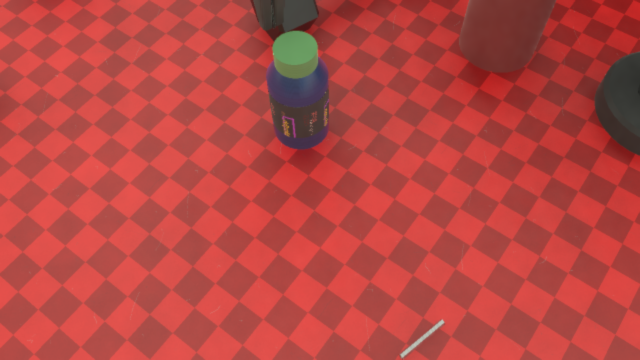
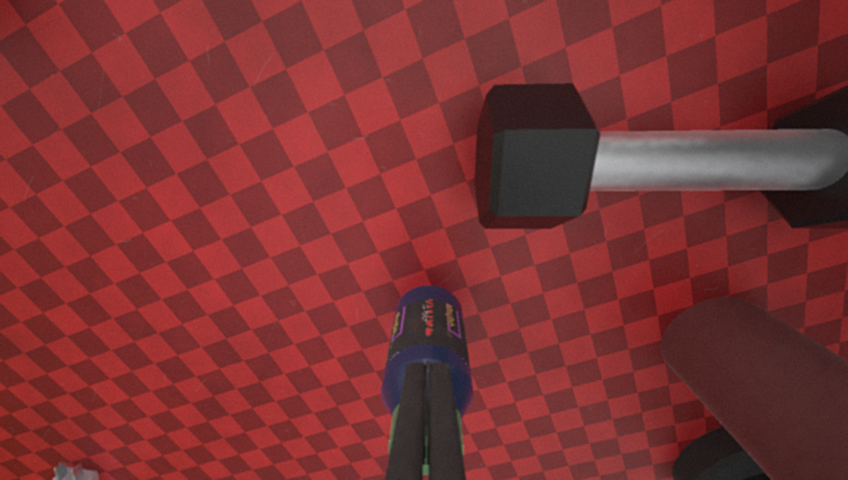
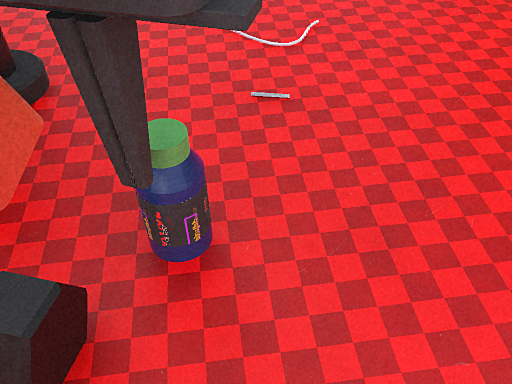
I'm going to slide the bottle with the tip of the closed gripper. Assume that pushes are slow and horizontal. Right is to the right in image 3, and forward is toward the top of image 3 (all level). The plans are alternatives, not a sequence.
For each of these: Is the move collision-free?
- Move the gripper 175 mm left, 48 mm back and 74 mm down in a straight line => No.
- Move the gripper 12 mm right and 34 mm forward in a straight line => No.
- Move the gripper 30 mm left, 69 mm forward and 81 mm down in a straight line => No.
